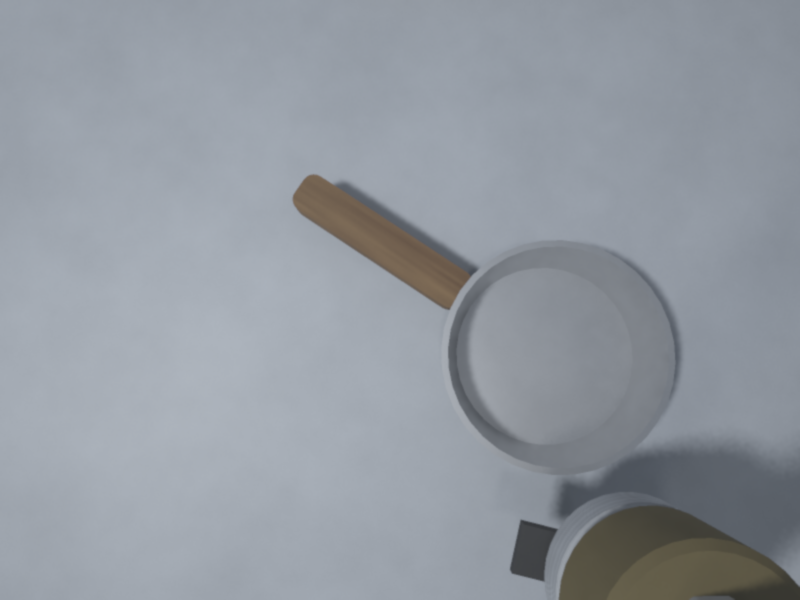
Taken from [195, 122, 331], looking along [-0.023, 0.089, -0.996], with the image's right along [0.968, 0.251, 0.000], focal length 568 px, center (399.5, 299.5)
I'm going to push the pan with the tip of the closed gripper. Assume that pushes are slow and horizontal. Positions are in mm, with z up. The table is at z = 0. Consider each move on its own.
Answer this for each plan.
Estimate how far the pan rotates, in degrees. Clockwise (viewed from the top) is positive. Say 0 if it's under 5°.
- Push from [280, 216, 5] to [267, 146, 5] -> 0
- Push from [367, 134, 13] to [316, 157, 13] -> -10
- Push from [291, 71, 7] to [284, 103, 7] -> 0
